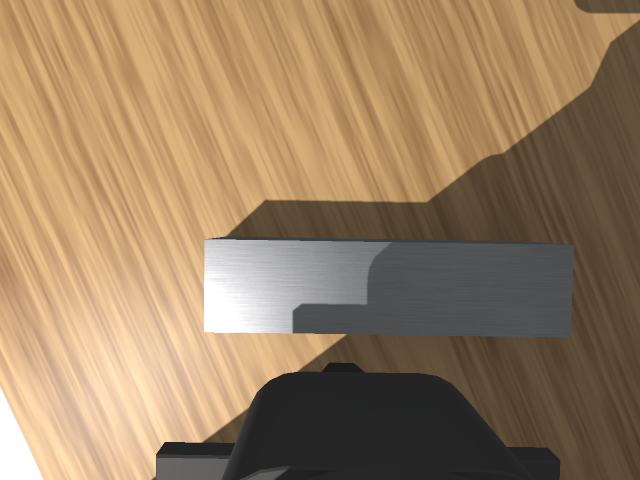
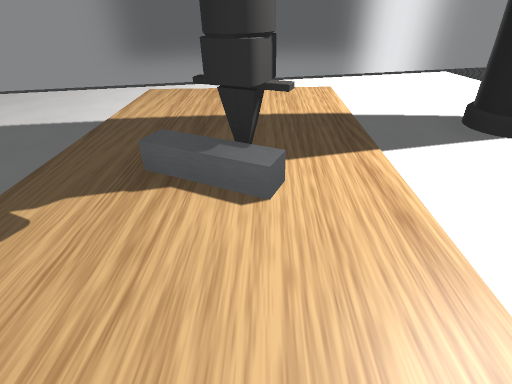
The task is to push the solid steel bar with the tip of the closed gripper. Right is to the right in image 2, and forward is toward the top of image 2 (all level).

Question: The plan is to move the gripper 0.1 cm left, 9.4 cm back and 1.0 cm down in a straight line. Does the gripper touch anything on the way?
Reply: Yes.
